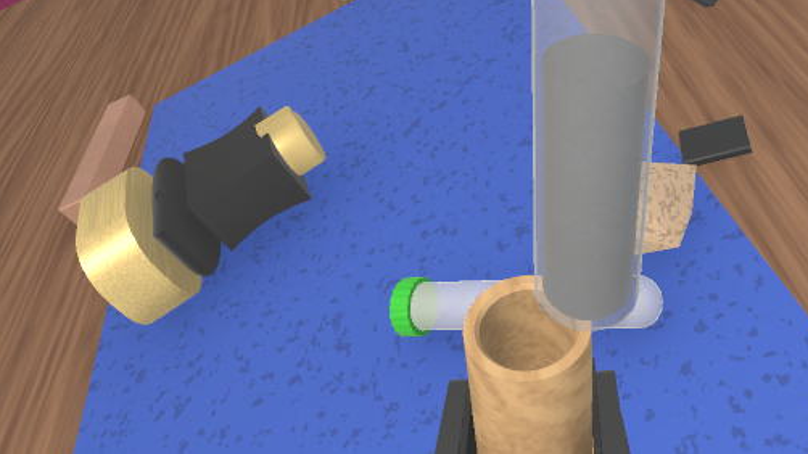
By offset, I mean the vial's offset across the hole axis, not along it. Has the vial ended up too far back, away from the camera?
No
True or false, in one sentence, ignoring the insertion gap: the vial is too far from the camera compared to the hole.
False, it is not too far from the camera.
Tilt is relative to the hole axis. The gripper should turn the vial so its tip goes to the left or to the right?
So the tip goes to the right.
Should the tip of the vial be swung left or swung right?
It should be swung right.
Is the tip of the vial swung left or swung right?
It's swung left.
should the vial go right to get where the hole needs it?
no
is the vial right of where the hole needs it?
yes
